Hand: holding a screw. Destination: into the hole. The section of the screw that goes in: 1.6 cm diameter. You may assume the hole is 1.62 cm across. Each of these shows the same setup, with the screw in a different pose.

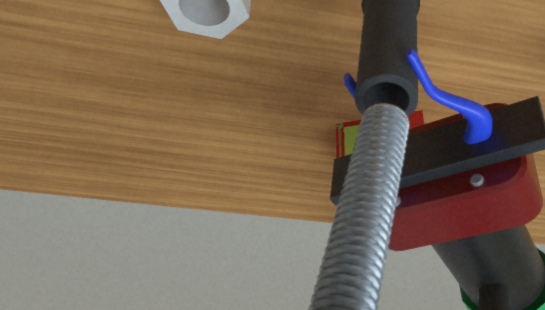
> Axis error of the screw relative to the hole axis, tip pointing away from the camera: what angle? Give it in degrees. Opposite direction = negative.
3
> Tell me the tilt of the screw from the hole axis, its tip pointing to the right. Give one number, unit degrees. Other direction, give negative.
6
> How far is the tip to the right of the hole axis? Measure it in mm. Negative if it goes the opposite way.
0.1
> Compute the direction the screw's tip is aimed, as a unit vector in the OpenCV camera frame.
[0.23, -0.68, 0.70]

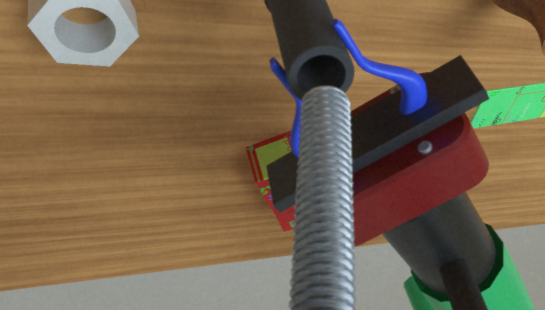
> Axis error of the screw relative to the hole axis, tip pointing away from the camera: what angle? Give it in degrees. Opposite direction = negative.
-4
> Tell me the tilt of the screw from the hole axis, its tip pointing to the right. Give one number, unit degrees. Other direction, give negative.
13
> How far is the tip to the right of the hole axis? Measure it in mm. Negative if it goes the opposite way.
-1.4
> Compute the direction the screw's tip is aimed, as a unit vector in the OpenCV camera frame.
[0.02, -0.76, 0.65]

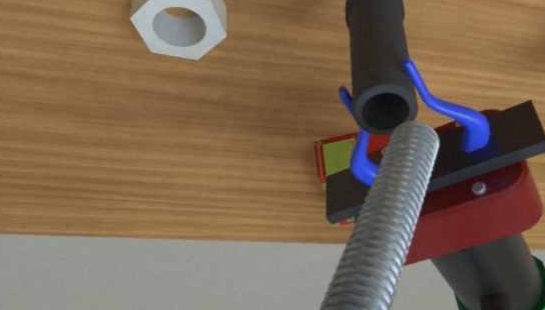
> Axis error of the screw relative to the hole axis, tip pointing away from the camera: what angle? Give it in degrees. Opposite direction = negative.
9
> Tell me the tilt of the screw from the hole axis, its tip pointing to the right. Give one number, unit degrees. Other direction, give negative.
17
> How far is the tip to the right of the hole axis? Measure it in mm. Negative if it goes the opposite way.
8.7
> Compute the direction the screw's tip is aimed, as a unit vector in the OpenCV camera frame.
[0.33, -0.60, 0.73]

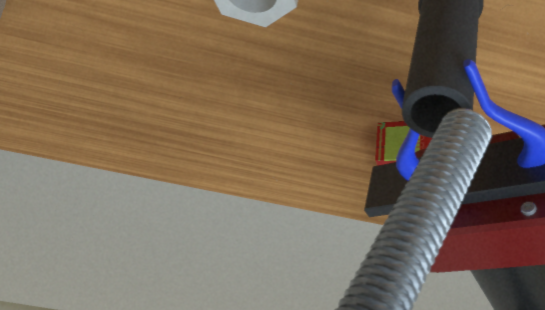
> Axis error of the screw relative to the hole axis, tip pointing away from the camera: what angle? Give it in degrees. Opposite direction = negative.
3
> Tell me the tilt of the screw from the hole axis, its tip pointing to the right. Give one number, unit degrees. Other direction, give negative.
15
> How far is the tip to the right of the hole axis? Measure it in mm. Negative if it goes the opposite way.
9.8
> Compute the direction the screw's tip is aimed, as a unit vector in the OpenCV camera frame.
[0.47, -0.65, 0.59]

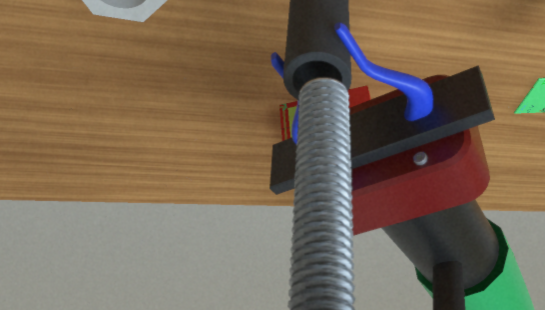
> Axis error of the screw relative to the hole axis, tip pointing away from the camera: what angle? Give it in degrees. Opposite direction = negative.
-3
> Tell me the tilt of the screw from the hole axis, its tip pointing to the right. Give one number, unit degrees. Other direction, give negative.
0
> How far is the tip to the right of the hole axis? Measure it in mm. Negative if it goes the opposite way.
2.2
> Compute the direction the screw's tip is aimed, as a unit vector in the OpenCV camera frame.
[0.01, -0.79, 0.61]
